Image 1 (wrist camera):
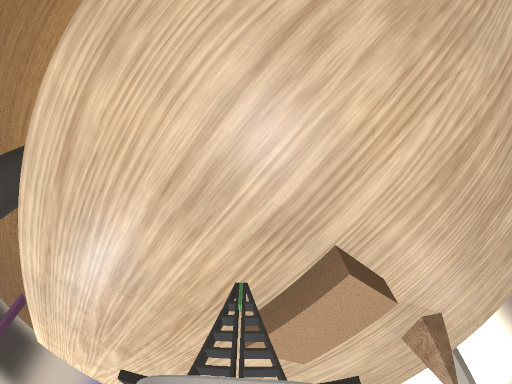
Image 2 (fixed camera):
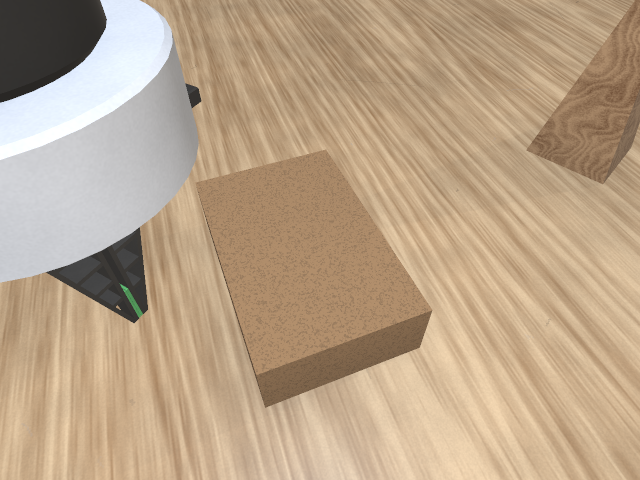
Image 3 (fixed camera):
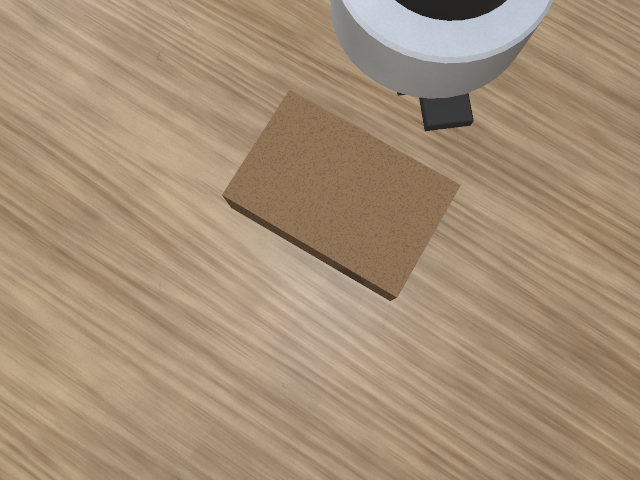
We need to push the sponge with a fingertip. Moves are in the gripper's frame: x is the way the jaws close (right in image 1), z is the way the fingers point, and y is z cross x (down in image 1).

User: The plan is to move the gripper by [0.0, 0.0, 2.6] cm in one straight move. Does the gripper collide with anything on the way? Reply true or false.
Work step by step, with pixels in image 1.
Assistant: Path of the gripper's tip: [241, 286] to [243, 260]
Height above the table: 1.6 cm to -1.0 cm
After 1.6 cm, a finger hits the table at [243, 273].
Answer: true
